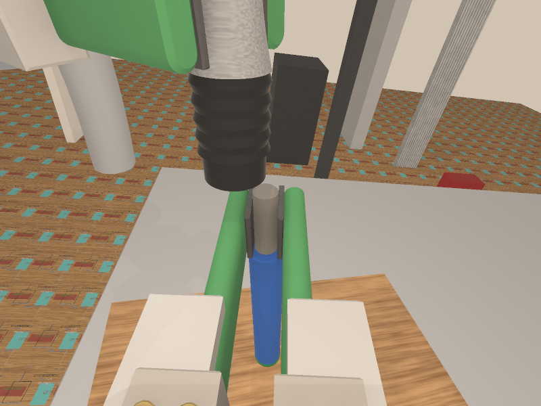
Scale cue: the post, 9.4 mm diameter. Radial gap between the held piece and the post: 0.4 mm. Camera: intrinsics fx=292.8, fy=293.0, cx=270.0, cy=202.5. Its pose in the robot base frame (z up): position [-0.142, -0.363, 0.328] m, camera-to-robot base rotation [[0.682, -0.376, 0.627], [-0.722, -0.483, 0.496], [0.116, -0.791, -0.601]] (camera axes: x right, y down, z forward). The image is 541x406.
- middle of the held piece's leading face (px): (235, 175)
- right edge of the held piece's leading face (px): (265, 174)
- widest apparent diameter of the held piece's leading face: 61 px
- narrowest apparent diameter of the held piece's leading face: 31 px
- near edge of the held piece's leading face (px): (234, 192)
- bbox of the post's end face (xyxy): [255, 183, 275, 194]
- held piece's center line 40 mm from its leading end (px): (228, 30)
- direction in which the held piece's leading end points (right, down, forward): [-0.03, 0.81, 0.59]
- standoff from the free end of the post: 9.5 mm
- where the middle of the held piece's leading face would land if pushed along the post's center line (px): (237, 199)
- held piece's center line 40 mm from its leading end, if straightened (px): (223, 30)
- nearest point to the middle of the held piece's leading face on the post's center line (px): (265, 165)

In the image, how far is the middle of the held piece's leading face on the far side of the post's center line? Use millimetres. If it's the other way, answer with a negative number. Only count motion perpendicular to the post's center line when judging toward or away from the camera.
-5.3

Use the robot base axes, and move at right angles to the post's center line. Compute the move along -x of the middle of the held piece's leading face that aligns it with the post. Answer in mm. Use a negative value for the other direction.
-10.8

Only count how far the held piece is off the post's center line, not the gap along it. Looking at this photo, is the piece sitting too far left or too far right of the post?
It's sitting too far left.

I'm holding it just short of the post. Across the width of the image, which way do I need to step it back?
To the right.

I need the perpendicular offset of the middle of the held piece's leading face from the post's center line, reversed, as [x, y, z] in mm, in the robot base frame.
[10.8, -2.6, 1.1]

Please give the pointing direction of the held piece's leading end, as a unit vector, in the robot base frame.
[0.04, -0.08, -1.00]

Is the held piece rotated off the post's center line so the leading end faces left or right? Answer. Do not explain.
left

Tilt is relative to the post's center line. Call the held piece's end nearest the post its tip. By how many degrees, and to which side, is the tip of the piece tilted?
2° to the left

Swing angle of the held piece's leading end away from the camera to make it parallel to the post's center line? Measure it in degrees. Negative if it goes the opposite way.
2

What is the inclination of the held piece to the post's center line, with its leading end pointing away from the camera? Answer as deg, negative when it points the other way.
-2
